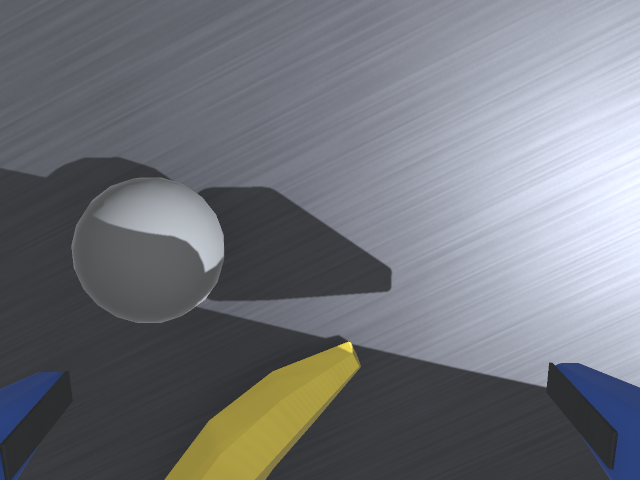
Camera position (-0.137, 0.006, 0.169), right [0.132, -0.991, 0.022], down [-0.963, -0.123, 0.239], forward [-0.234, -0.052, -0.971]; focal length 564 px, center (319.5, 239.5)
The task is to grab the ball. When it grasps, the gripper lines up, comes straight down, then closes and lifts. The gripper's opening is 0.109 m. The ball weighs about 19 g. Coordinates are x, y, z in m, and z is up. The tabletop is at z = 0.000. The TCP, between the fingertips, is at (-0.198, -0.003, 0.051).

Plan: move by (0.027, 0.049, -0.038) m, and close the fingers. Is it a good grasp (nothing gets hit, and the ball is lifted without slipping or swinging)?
Yes.
